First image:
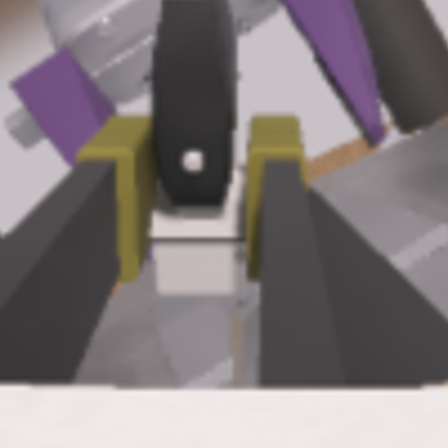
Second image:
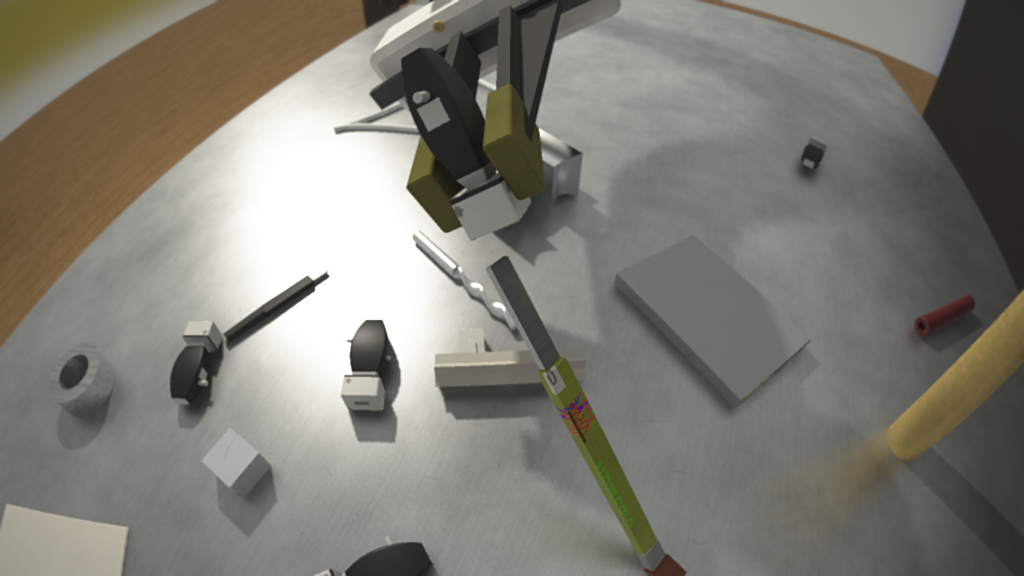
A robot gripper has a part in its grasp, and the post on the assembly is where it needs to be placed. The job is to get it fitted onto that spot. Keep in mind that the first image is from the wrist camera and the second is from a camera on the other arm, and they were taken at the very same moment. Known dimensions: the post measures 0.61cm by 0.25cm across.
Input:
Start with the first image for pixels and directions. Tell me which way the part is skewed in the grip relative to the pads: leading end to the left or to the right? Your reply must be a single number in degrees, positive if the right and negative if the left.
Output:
0
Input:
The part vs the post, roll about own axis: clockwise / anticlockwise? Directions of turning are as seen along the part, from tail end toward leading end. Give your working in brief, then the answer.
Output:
Across its leading end, its midline runs from x=160, y=255 to x=250, y=255
Matched to the post, that would run from x=171, y=238 to x=241, y=273
So it's rolled about 36° anticlockwise
So: Anticlockwise
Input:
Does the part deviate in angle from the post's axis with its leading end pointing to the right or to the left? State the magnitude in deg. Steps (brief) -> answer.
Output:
Leading end at x=205, y=255
30 mm back along its center line: x=195, y=81
If it were straight, that would be at x=197, y=80
The difference has a component of 2.4 px to the left
At about 7.67 px/mm, that's 2.4 / 7.67 = 0.3 mm
Its tail end leans asin(0.3 / 30) = 1° that way, so its leading end points to the right
So: Right, 1 degree
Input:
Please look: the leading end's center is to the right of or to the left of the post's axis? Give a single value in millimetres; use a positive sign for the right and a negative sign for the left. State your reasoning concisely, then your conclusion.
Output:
Leading end at x=205, y=255, post at x=249, y=299
Gap along the axis ≈ 8.7 mm
Pushed straight on, it lands at x=207, y=298
Its miss has a component of 41.7 px to the left
Scale that way ≈ 6.53 px/mm
Offset = 41.7 / 6.53 = 6.4 mm
So: -6.4
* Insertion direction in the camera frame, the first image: [0.00, 0.81, 0.59]
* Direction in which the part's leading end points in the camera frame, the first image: [0.01, 0.80, 0.60]
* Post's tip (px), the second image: x=495, y=260
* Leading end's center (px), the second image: x=502, y=220
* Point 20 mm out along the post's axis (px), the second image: x=458, y=190
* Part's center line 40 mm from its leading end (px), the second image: x=426, y=72
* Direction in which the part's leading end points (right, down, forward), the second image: [0.44, 0.85, 0.30]
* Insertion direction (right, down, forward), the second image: [0.45, 0.84, 0.31]
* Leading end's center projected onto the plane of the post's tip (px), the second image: x=518, y=251
